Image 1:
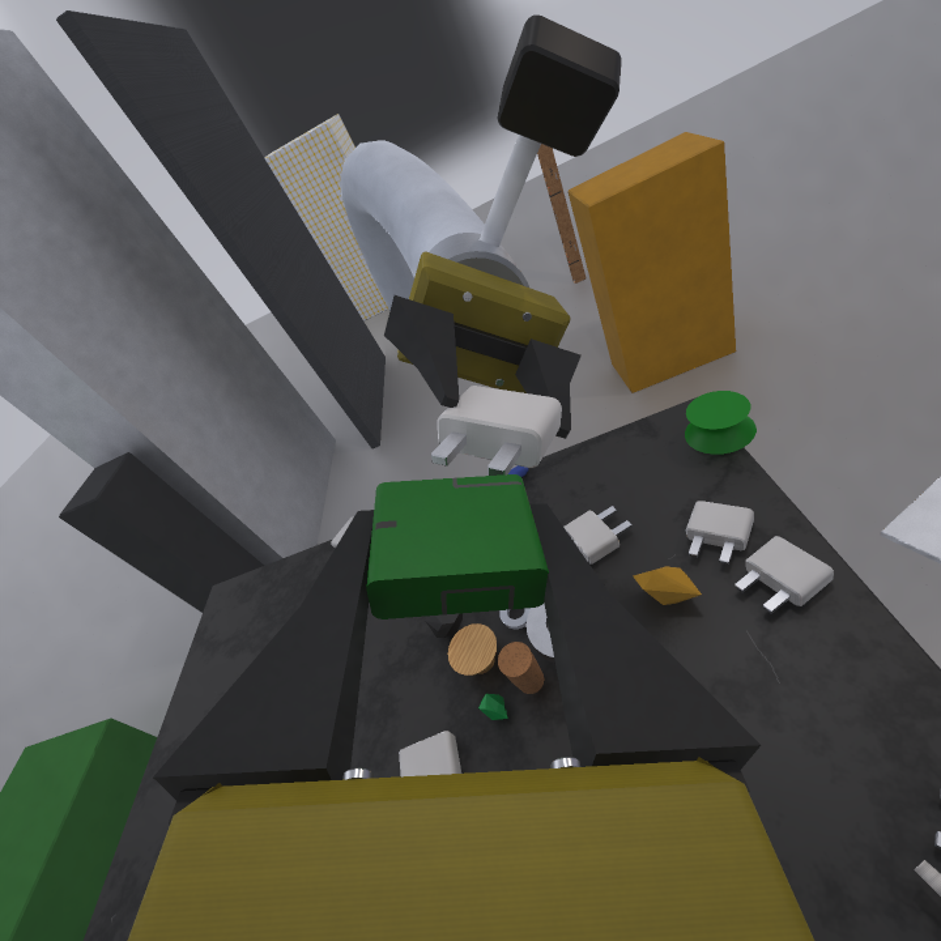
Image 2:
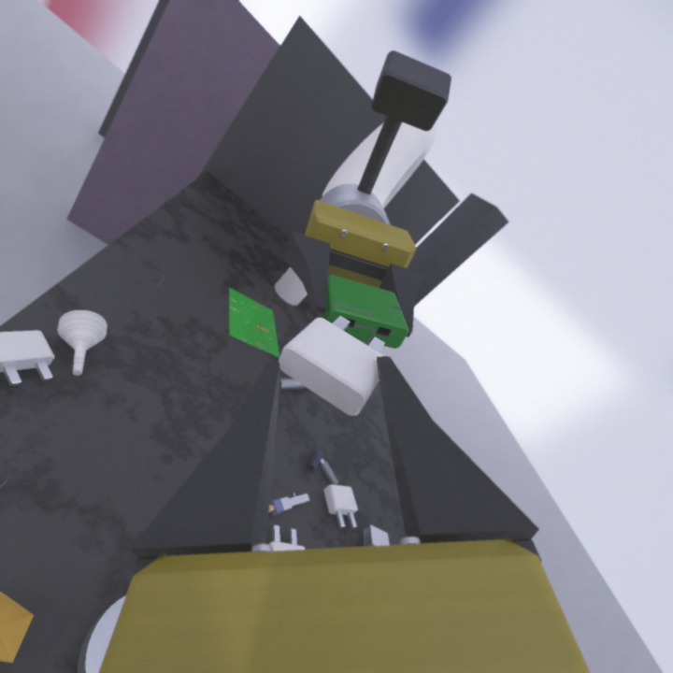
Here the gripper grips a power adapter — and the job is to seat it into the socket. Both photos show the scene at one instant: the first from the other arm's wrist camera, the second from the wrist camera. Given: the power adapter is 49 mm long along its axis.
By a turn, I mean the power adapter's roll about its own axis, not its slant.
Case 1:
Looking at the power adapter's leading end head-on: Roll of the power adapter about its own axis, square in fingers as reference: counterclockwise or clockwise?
Counterclockwise
